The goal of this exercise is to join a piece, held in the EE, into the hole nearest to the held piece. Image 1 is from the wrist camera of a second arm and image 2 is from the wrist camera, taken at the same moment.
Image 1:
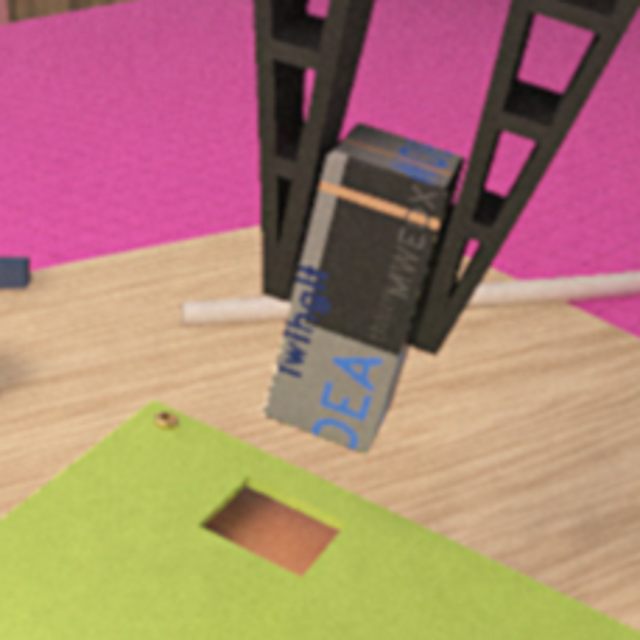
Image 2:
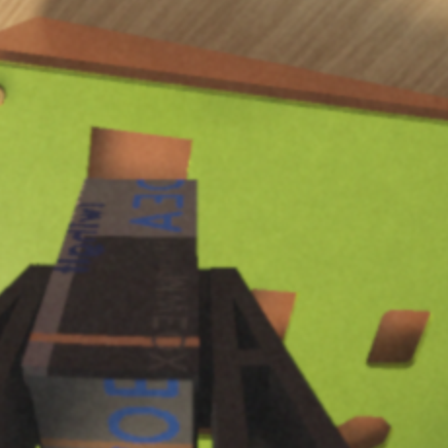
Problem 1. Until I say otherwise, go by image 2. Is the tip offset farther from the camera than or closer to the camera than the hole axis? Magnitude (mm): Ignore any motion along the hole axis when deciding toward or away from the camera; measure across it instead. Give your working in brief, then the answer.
Image 2: tip at x=142, y=226, hole at x=136, y=179
Image 1: tip at x=327, y=412, hole at x=274, y=524
Let g be the gap along the axis, d the offset away from image 2's camera, and s the offset to the right in image 2
s ≈ 2.2 mm
In image 2 it looks 6.6 mm out along the axis: 0.44 g + 0.9 d - 0.02 s = 6.6
In image 1 it looks 17.6 mm out along the axis: 0.82 g - 0.54 d - 0.17 s = 17.6
Solving: g = 20.3 mm, d = -2.5 mm
Answer: closer, 2.5 mm
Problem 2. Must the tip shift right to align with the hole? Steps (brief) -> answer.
Tip at x=142, y=226, hole at x=136, y=179
Gap along the axis ≈ 20.2 mm
Pushed straight in, it lands at x=151, y=168
Its miss has a component of 12.8 px right
Scale that way ≈ 5.75 px/mm
Offset = 12.8 / 5.75 = 2.2 mm
Answer: no
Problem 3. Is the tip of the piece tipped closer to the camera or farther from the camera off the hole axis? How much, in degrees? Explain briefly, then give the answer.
If it were straight, the piece would be seen about 30° from end-on
It's seen about 30° from end-on
Its rear end leans 30 - 30 = 0°
Answer: 0°
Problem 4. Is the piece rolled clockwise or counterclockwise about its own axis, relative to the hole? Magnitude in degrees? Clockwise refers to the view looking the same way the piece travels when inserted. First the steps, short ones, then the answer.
Across its tip, its midline runs from x=93, y=225 to x=193, y=226
Matched to the hole, that would run from x=93, y=219 to x=192, y=232
So it's rolled about 8° counterclockwise
Answer: counterclockwise, 8°
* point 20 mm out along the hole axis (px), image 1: x=306, y=413
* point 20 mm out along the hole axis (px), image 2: x=125, y=237
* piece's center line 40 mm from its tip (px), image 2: x=115, y=428
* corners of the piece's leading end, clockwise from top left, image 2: x=89, y=180, x=193, y=181, x=193, y=268, x=96, y=266
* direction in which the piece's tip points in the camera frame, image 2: [0.00, -0.29, 0.96]
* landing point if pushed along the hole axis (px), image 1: x=294, y=523
